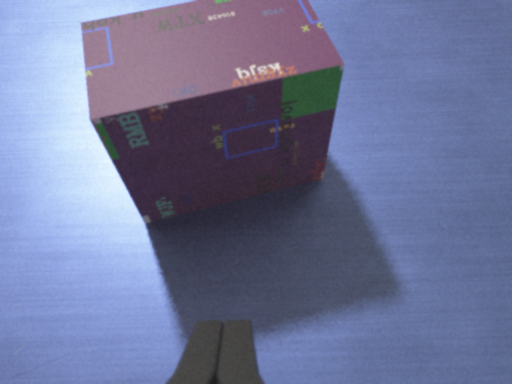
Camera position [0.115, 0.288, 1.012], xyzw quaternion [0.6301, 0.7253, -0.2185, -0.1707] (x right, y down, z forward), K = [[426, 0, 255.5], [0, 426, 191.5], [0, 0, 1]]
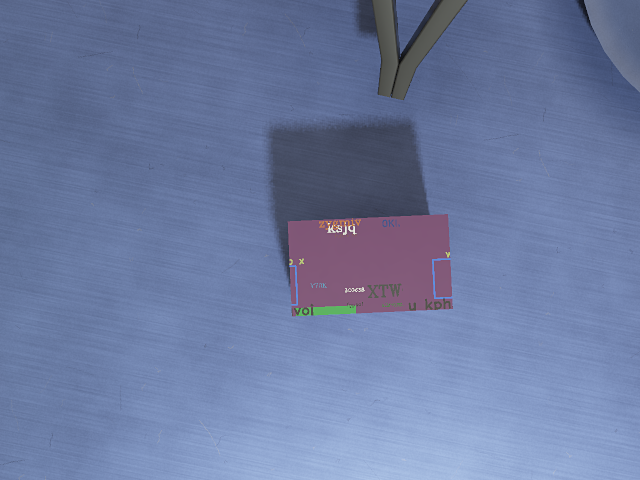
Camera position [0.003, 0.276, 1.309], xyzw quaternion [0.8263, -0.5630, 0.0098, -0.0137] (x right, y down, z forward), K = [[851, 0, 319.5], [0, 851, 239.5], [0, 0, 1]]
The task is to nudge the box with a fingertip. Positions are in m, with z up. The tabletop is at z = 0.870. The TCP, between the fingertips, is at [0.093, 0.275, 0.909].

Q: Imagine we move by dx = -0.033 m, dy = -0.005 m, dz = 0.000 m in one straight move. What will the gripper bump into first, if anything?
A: Nothing

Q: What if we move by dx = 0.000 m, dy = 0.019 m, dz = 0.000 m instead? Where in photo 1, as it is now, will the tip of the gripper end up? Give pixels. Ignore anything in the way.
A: [306, 352]
